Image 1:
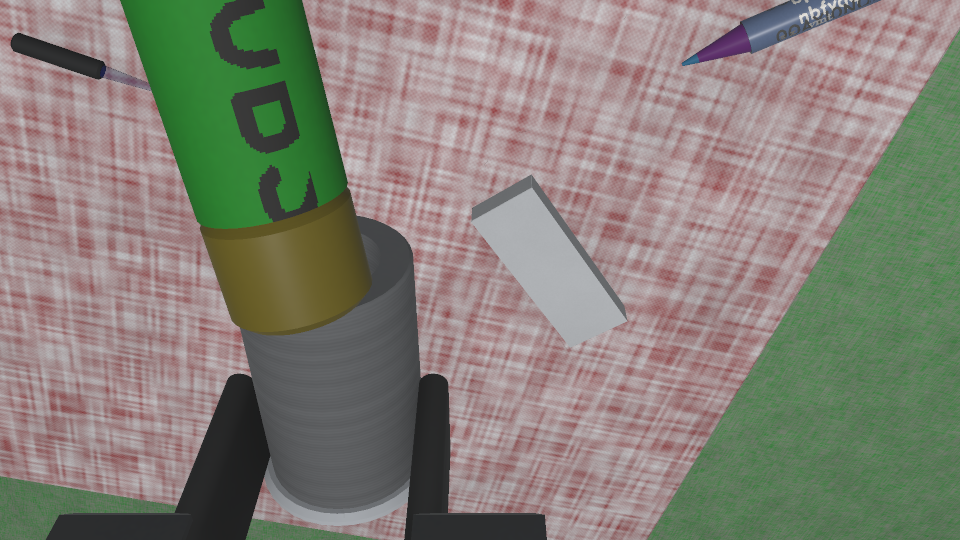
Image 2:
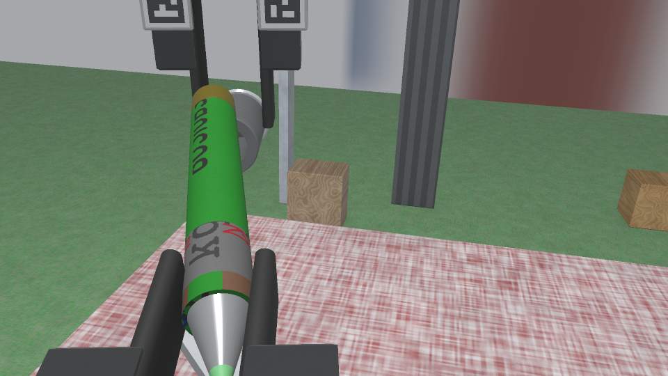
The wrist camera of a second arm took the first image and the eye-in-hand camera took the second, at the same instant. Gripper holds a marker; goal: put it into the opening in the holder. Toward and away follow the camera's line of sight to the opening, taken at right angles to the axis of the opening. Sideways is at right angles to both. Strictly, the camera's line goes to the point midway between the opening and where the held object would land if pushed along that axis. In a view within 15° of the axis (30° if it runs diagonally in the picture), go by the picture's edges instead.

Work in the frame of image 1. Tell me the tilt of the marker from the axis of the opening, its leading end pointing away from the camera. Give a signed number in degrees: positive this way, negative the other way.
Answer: -12
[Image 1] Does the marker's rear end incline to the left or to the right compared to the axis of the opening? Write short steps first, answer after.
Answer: Leading end at (304,304)
20 mm back along its center line: (242,95)
If it were straight, that would be at (271,106)
The difference has a component of 28.2 px to the left
At about 12.63 px/mm, that's 28.2 / 12.63 = 2.2 mm
Its rear end leans asin(2.2 / 20) = 6° that way, so its leading end points to the right
Answer: Left
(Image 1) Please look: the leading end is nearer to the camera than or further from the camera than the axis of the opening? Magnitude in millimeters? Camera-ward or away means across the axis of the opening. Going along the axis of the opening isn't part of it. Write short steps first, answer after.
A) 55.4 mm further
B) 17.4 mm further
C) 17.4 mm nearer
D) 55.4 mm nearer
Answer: Image 1: leading end at (304,304), opening at (322,259)
Image 2: leading end at (213,103), opening at (227,146)
Let g be the gap along the axis, d the offset away from image 1's camera, and s the offset to the right in image 1
s ≈ -2.5 mm
In image 1 it looks -3.9 mm out along the axis: 0.83 g + 0.56 d + 0.01 s = -3.9
In image 2 it looks -9.6 mm across the axis (right is positive): 0.66 d - 0.75 s = -9.6
Solving: g = 7.1 mm, d = -17.4 mm
Answer: C
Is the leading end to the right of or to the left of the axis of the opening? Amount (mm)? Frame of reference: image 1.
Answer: Left, 2.5 mm
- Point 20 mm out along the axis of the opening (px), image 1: (298,101)
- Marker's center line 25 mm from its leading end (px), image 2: (214,140)
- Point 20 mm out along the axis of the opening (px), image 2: (217,167)
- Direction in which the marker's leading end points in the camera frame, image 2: [-0.20, -0.55, 0.81]
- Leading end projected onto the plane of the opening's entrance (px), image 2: (217,97)
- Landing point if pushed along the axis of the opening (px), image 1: (314,358)
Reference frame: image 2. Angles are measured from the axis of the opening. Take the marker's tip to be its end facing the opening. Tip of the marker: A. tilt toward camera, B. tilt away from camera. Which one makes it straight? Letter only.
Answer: B
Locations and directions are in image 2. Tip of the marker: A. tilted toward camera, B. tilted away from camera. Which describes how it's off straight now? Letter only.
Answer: A
